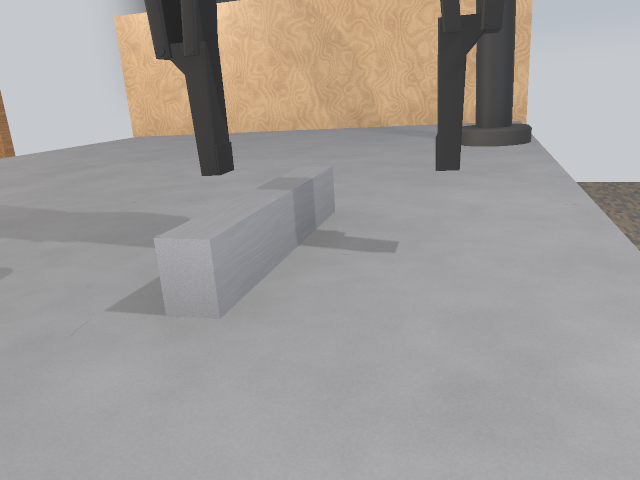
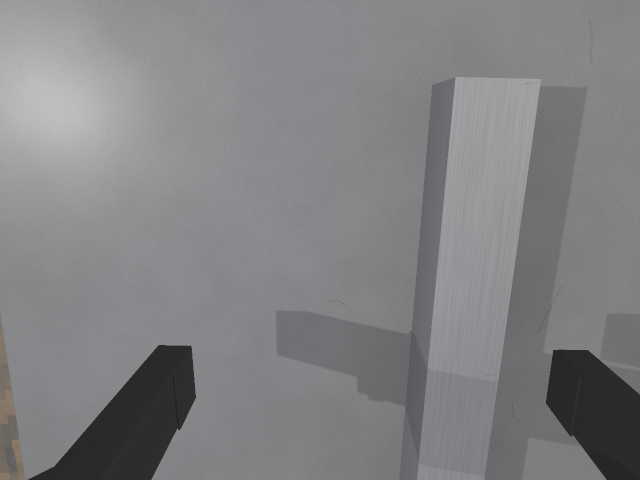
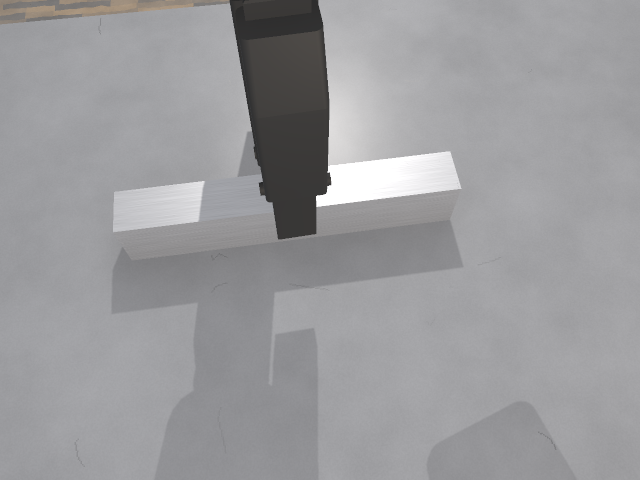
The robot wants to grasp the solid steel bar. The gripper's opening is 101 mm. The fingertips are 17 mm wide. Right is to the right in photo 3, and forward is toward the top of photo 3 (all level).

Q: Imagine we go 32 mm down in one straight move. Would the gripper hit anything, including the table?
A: No.
